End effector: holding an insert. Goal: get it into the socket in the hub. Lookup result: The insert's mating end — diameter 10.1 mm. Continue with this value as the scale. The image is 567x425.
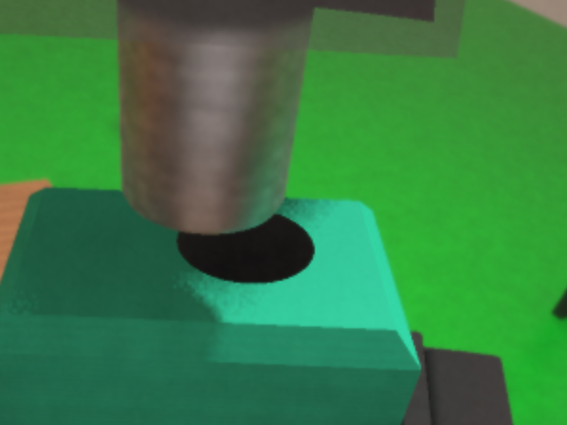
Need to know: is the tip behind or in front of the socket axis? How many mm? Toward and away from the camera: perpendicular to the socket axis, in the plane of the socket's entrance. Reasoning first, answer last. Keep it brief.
Tip at (202, 193), socket at (245, 243)
Gap along the axis ≈ 6.8 mm
Pushed straight in, it lands at (197, 284)
Its miss has a component of 45.3 px toward the viewer
Scale that way ≈ 7.96 px/mm
Offset = 45.3 / 7.96 = 5.7 mm
=> In front, 5.7 mm
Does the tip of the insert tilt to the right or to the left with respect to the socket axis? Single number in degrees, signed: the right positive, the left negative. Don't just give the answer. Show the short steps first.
Tip at (202, 193)
10 mm back along its center line: (214, 11)
If it were straight, that would be at (213, 12)
The difference has a component of 0.9 px to the right
At about 19.48 px/mm, that's 0.9 / 19.48 = 0.0 mm
Its tail end leans asin(0.0 / 10) = 0° that way
=> 0
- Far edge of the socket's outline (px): (247, 207)
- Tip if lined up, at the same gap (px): (255, 154)
